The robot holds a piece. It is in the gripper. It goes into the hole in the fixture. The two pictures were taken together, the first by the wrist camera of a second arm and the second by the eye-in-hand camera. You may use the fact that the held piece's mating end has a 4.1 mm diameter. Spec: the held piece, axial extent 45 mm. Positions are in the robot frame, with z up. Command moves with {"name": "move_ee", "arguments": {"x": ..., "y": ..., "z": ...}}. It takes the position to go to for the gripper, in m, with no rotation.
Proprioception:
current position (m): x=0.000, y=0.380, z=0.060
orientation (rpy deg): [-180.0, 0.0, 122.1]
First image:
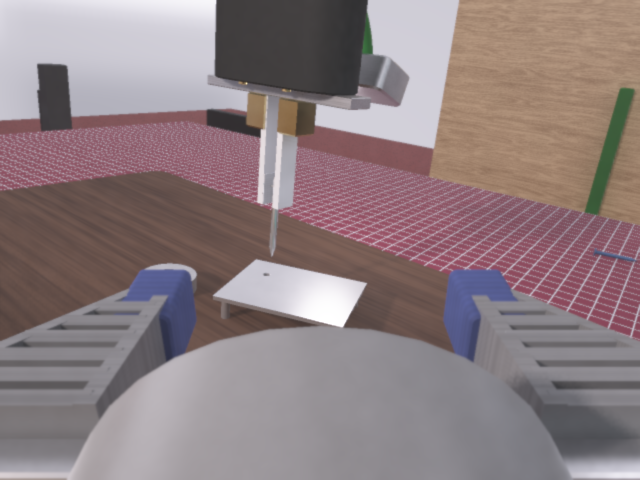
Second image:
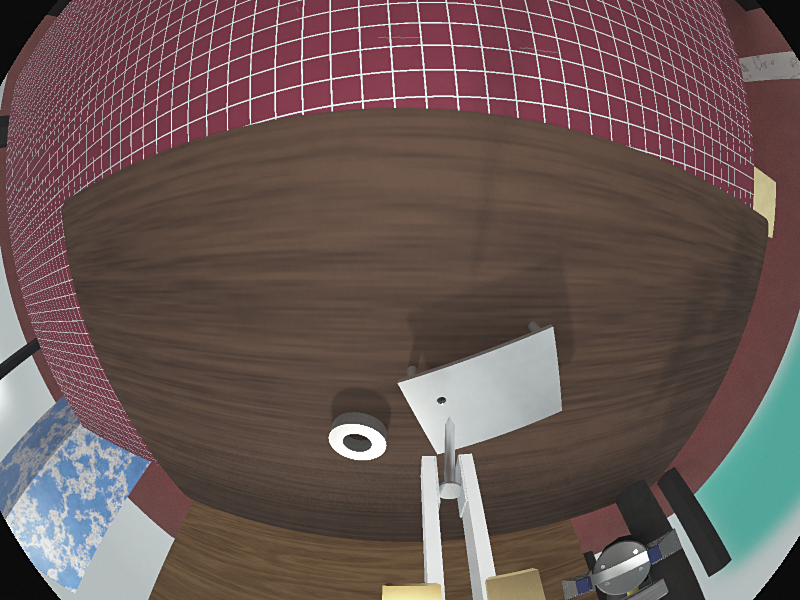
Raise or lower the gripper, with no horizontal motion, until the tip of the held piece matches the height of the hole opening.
{"name": "move_ee", "arguments": {"x": 0.000, "y": 0.380, "z": 0.047}}
